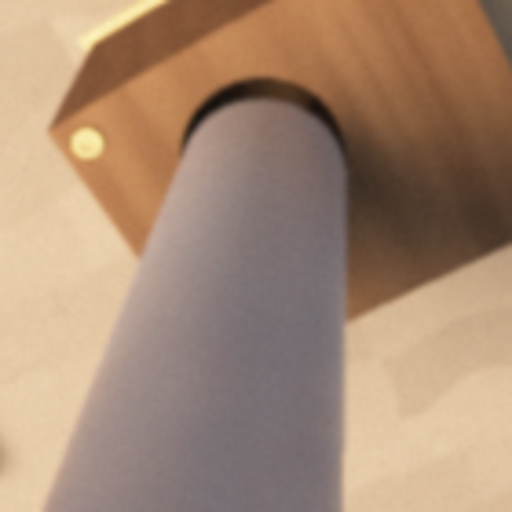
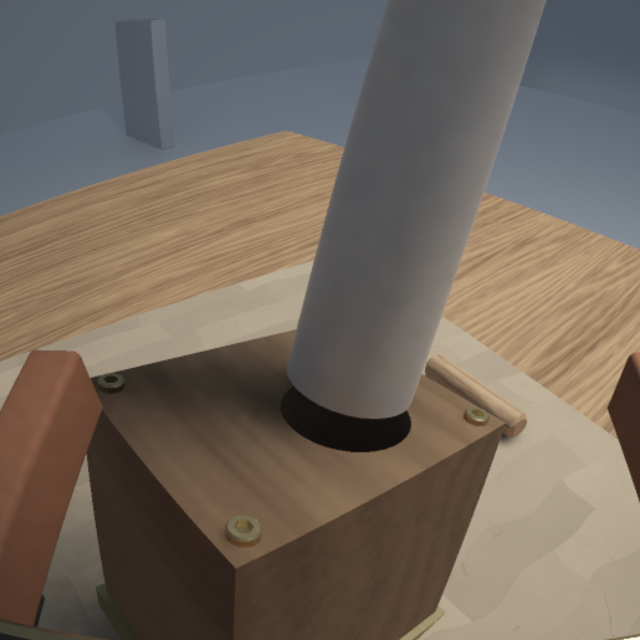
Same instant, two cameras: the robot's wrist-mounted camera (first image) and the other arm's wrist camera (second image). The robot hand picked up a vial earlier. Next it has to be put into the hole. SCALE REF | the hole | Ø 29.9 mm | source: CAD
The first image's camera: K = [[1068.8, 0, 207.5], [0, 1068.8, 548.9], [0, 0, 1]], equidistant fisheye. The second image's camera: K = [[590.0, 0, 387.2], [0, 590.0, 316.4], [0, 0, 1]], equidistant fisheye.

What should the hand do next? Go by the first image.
Swing the vial's back end 5° right, pivoting on its leading end. Shift the vial 1.7 mm to the near side. Then guide it straight in.
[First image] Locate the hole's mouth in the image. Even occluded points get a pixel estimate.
[262, 155]
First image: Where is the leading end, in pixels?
[263, 175]
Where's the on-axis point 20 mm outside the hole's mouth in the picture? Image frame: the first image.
[266, 194]
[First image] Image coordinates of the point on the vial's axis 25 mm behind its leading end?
[253, 227]
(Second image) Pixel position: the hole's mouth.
[346, 412]
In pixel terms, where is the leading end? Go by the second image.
[349, 385]
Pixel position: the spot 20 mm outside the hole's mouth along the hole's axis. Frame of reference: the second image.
[361, 332]
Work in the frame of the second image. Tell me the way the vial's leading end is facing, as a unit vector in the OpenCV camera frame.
[-0.28, 0.89, 0.35]
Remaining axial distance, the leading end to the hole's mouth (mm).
6.1 mm
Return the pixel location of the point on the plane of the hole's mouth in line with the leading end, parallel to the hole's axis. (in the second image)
[344, 408]
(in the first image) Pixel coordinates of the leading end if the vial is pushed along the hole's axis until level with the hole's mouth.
[262, 163]
